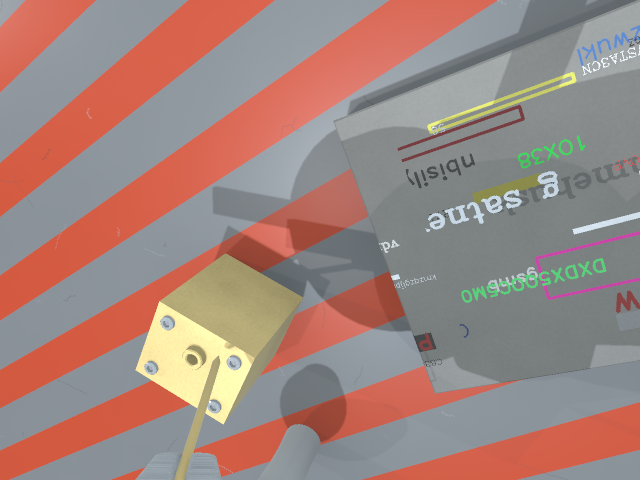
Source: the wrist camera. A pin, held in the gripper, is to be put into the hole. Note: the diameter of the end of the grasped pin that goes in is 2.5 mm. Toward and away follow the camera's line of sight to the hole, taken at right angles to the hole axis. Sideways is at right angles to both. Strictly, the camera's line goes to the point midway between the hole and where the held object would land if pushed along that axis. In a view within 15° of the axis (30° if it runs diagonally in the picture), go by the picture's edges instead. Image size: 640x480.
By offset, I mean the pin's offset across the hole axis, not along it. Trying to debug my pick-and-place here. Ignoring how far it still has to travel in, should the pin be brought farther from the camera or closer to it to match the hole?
Farther
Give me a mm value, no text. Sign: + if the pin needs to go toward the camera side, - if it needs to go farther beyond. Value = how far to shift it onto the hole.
-10.3
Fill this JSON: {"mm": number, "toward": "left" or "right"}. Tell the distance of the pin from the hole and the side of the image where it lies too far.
{"mm": 5.3, "toward": "right"}
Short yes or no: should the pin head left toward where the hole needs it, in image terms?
Yes
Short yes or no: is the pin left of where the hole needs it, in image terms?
No
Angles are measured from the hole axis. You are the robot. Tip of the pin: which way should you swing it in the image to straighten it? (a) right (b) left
a
